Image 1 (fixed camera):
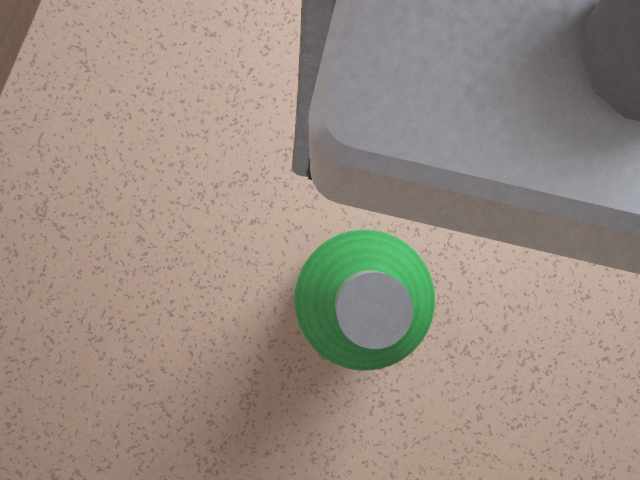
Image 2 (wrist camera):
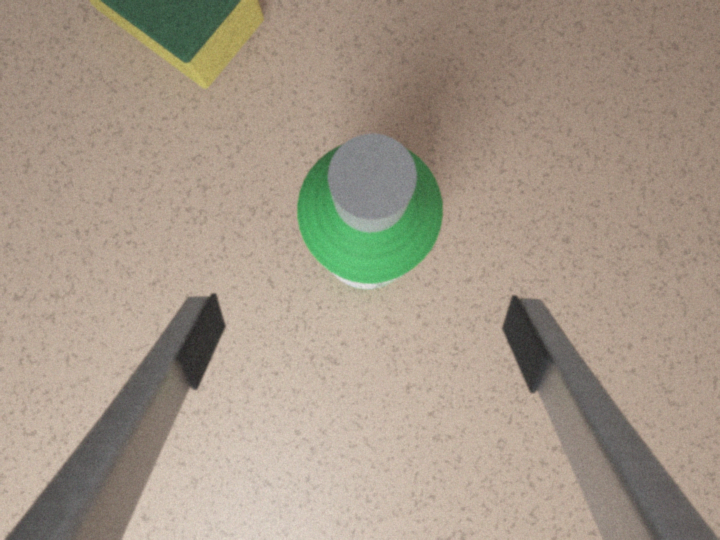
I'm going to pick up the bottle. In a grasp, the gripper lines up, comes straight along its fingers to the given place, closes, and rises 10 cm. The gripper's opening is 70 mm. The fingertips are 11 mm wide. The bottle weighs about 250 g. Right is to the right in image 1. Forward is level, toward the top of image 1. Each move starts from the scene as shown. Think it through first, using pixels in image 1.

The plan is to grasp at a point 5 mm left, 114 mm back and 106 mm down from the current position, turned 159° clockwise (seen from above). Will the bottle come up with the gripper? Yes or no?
Open fingertips: [306, 441] and [437, 425]
Their height above the table: 54 mm
Way in: clear.
Between the pads: nothing. They close 52 mm to the side of it.
Answer: No

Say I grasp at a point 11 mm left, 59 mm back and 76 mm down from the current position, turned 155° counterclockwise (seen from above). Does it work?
Open fingertips: [307, 291] and [424, 384]
Their height above the table: 85 mm
Way in: a finger hits the bottle at [295, 305].
Answer: No.

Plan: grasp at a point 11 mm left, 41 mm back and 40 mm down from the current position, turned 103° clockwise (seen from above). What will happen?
Open fingertips: [335, 386] and [412, 230]
Their height above the table: 121 mm
Way in: clear.
The fingers overlap it by 21 mm from their tips.
Width at the pads: 27 mm
Once gripped, the pads press on it head-on.
Weight: about 250 g
Center of mass: [358, 292]
The pads can hold that.
Answer: It's held firmly, and lifts cleanly.

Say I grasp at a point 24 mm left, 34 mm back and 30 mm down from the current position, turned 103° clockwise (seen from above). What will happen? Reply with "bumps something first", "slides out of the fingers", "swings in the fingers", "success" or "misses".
Open fingertips: [300, 374] and [382, 210]
Their height above the table: 131 mm
Way in: clear.
The fingers overlap it by 15 mm from their tips.
Width at the pads: 27 mm
Once gripped, the pads press on it head-on.
Weight: about 250 g
Center of mass: [358, 292]
The pads can hold that.
Answer: success
